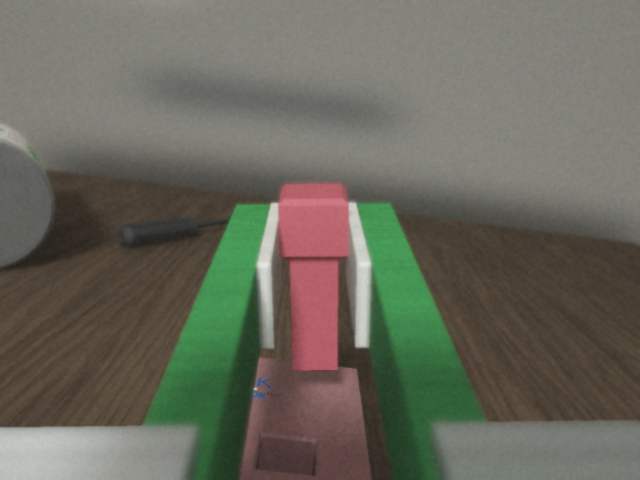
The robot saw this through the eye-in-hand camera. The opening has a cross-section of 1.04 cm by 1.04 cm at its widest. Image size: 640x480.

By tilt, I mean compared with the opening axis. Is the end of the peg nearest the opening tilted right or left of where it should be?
right
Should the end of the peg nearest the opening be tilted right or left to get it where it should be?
left
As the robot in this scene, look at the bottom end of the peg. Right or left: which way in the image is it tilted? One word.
right
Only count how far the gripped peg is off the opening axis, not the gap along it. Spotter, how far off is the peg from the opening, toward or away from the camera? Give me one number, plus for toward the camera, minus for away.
-21 mm
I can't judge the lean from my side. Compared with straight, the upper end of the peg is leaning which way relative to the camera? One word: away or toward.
toward
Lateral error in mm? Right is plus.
3 mm
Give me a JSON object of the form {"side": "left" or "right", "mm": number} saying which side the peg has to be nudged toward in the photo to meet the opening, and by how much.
{"side": "left", "mm": 3}
